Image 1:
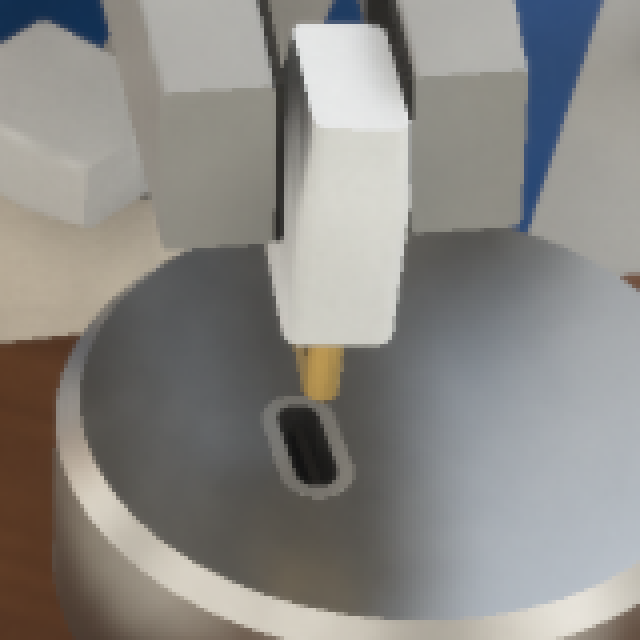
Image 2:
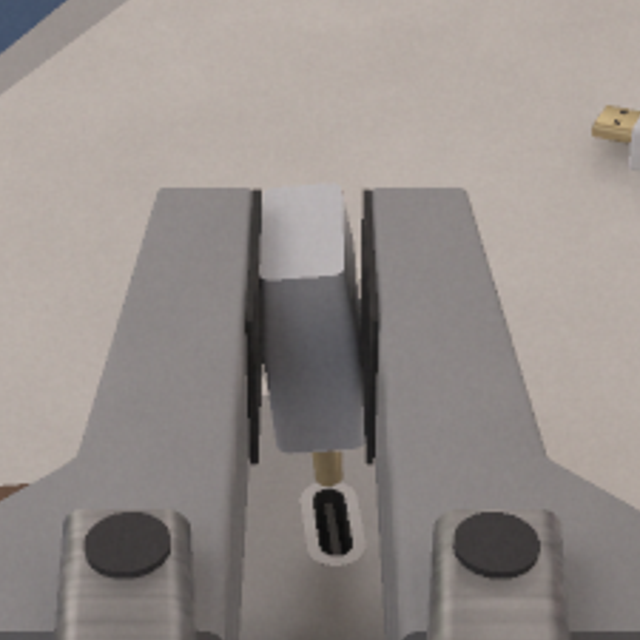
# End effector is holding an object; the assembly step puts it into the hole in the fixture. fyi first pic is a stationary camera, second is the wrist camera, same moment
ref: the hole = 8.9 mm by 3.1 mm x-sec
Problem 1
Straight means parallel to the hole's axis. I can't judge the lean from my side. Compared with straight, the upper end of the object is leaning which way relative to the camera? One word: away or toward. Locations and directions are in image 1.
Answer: away

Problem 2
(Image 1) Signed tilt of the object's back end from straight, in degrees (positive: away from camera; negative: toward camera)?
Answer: +2°

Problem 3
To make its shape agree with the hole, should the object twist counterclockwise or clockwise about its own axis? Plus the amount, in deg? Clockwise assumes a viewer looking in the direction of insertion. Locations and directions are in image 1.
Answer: Counterclockwise, 6 degrees

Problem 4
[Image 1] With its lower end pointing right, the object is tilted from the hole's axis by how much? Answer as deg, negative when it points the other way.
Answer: -3

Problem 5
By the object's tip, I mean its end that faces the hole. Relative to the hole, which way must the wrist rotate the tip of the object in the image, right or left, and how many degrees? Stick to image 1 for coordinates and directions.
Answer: Right, 3 degrees

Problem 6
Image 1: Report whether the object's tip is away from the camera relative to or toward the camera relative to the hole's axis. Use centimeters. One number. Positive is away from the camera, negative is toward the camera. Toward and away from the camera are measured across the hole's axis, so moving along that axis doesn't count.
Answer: -0.1

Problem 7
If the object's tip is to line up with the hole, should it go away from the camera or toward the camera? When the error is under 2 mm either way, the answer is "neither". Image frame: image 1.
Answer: neither
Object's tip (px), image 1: (314, 367)
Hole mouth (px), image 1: (307, 445)
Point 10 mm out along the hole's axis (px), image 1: (314, 334)
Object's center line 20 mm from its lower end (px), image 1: (344, 127)
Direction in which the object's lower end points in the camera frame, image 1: [-0.10, 0.88, 0.47]
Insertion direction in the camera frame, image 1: [-0.04, 0.86, 0.51]
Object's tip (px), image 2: (328, 455)
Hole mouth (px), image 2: (332, 521)
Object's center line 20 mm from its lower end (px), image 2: (307, 272)
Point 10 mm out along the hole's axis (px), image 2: (329, 439)
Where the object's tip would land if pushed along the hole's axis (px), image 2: (331, 517)
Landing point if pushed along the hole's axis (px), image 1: (309, 451)

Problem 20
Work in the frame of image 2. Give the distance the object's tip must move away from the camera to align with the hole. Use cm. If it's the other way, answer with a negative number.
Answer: -0.1
